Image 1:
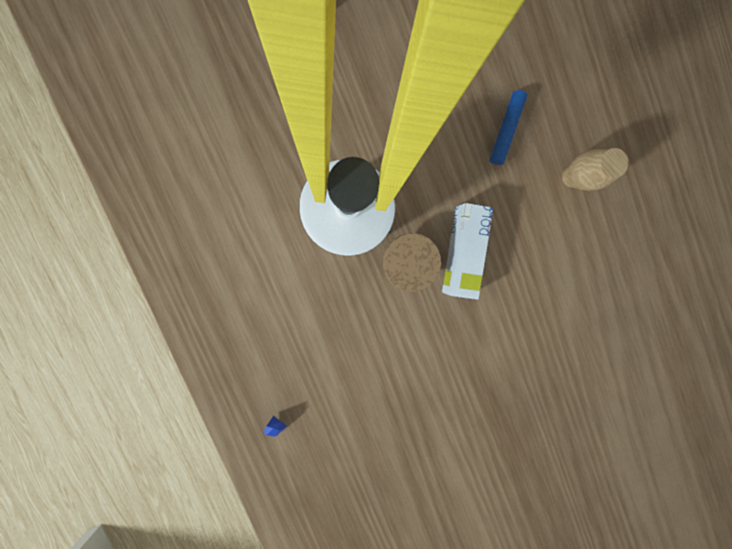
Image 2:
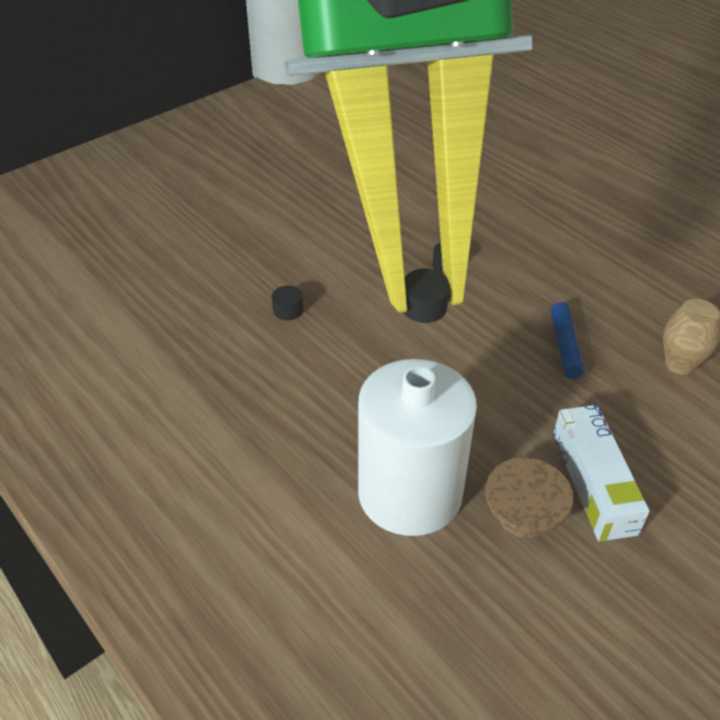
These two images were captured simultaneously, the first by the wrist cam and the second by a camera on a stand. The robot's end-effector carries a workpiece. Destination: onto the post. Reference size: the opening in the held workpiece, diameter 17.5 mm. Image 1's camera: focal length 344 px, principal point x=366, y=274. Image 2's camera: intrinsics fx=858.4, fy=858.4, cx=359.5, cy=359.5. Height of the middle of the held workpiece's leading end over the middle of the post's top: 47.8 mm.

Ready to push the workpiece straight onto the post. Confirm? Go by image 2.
Not yet. Tilt the workpiece's tail end 2° left, pivoting on its leading end. Then guide it straight on.
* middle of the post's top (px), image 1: x=348, y=203
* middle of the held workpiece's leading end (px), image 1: x=351, y=188
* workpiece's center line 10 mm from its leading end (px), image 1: x=353, y=185
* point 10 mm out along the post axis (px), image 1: x=349, y=201
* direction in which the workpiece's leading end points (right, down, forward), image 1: [-0.10, -0.11, 0.99]
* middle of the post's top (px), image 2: x=419, y=377
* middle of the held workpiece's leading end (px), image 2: x=423, y=306
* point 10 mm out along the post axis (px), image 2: x=420, y=363
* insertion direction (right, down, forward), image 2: [0.00, 0.70, 0.72]
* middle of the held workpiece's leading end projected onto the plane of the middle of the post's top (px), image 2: x=418, y=377
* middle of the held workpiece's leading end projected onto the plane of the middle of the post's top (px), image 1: x=348, y=203
